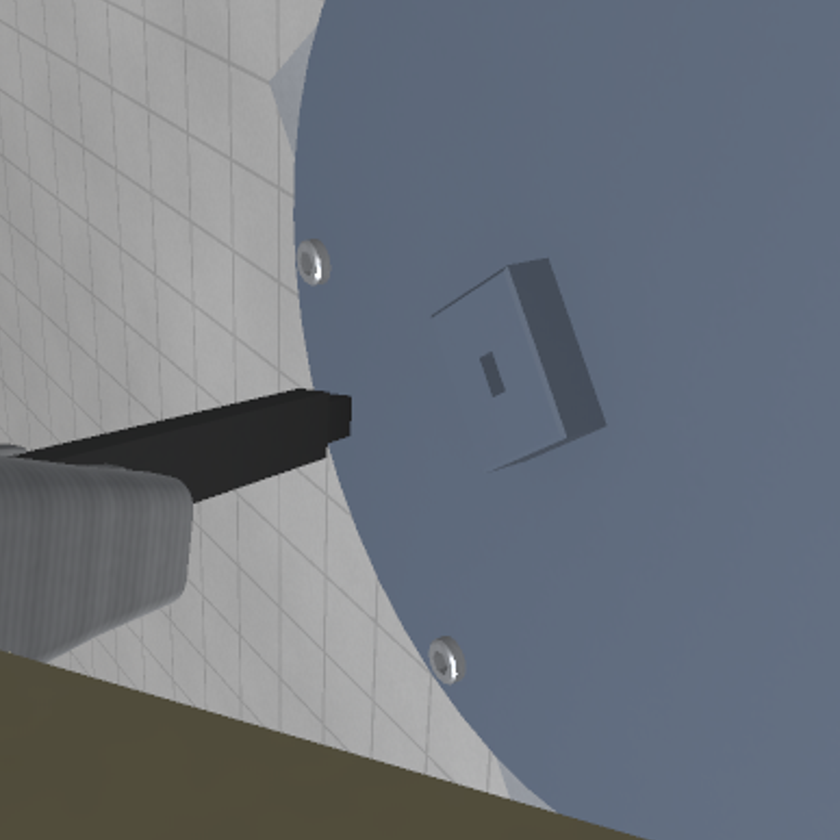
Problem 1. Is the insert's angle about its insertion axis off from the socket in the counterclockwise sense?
No.

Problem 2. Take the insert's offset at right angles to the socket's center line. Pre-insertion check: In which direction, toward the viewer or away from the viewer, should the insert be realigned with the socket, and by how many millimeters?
Away from the viewer, 1.0 mm

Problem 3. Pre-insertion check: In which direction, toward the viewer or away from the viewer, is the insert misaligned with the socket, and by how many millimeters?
Toward the viewer, 1.0 mm

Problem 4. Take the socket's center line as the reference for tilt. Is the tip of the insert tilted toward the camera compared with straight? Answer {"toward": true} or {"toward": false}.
{"toward": false}

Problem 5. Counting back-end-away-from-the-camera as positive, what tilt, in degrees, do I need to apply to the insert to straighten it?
34 degrees
